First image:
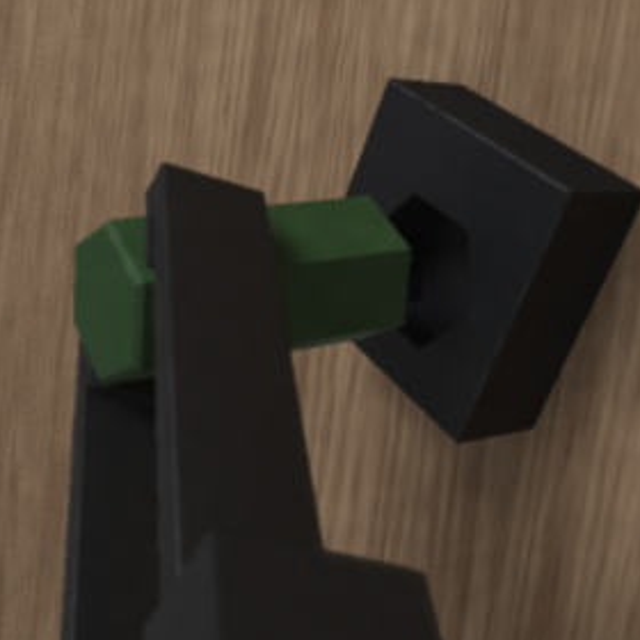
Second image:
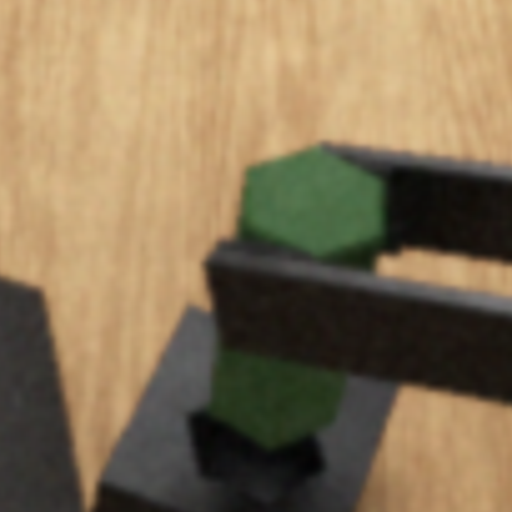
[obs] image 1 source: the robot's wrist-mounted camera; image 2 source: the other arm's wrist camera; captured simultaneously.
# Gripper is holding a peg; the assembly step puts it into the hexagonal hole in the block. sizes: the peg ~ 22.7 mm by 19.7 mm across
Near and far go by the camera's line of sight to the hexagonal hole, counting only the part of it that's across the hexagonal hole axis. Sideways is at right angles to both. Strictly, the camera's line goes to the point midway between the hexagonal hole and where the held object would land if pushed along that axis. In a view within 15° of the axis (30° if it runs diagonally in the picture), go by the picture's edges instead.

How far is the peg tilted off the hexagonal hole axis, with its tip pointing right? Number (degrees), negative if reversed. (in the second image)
2

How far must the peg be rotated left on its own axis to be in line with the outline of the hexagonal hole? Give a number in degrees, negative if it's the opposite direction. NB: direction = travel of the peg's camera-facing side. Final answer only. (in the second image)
-13

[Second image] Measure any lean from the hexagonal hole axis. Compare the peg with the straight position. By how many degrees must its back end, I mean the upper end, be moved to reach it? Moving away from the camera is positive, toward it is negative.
+5°

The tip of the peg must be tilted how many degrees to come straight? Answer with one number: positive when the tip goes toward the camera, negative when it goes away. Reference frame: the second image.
+5°

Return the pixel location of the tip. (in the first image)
(366, 268)

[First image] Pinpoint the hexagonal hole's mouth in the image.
(416, 270)

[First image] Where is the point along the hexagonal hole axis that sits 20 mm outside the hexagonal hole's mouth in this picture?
(320, 275)

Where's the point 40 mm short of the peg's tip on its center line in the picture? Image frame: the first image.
(132, 299)

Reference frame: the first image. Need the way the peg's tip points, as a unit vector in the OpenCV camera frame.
[0.87, -0.04, 0.50]

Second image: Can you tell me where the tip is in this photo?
(272, 392)

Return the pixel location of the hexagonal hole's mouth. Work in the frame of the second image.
(256, 442)

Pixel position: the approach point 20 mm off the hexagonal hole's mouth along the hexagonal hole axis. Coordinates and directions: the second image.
(280, 358)

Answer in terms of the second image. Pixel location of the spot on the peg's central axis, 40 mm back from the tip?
(310, 221)

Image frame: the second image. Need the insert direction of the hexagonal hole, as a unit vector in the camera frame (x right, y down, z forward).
[-0.03, 0.71, 0.70]

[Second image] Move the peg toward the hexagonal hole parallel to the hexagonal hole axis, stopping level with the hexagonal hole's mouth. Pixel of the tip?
(258, 437)

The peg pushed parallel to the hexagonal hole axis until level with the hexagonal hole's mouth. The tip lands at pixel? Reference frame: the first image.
(418, 265)
